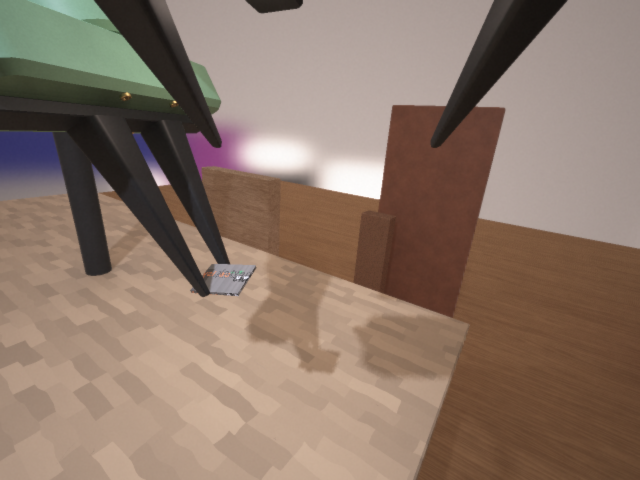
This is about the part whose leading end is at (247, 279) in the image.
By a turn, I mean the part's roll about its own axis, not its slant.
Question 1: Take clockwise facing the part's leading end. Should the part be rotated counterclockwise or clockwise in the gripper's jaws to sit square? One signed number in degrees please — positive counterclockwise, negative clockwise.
-18
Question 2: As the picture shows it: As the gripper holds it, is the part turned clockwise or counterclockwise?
counterclockwise
